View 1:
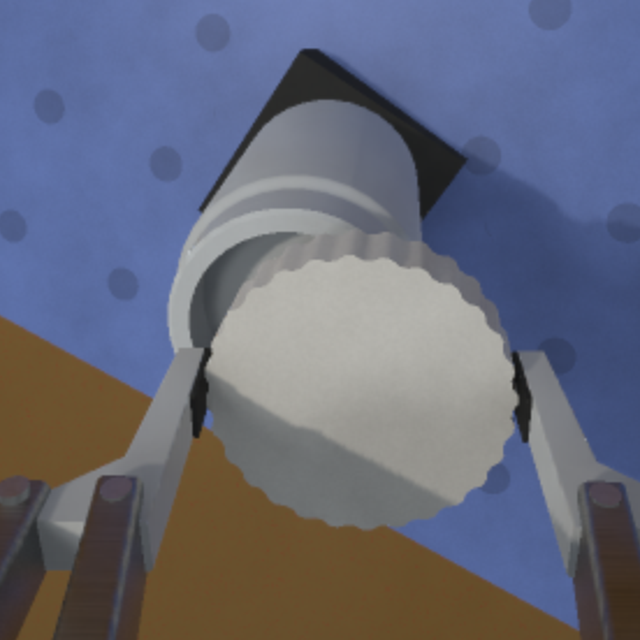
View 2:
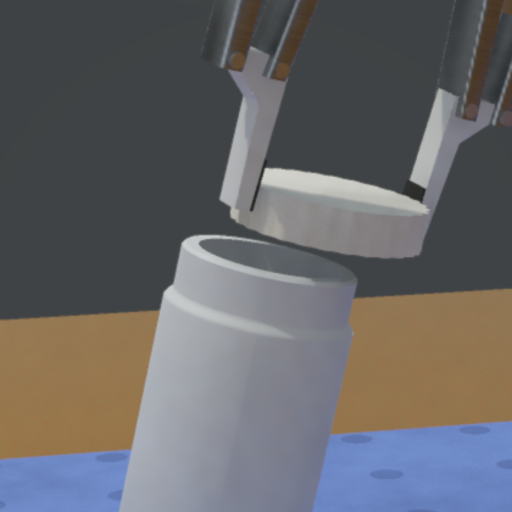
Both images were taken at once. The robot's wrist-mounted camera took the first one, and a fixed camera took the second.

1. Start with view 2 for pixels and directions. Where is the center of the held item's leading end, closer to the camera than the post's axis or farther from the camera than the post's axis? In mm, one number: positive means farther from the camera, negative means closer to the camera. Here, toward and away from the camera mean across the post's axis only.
7.1
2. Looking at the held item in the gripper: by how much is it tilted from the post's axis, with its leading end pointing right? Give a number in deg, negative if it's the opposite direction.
1
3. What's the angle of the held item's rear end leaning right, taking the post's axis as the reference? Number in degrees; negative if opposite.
-1
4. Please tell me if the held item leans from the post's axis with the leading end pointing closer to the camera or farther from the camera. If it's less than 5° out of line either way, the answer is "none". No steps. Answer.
none
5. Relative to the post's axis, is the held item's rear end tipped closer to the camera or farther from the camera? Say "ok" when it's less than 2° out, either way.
ok
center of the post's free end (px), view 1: (290, 328)
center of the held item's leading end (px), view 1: (363, 365)
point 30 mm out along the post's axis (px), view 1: (269, 407)
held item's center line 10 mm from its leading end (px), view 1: (359, 393)
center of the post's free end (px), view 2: (270, 258)
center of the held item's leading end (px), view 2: (325, 232)
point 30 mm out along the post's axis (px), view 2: (292, 160)
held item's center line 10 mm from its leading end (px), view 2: (332, 199)
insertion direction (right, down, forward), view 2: [-0.21, 0.96, 0.21]
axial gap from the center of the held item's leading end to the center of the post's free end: 10.1 mm
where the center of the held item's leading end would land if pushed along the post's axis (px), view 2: (318, 264)
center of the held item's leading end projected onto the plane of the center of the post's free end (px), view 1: (365, 341)
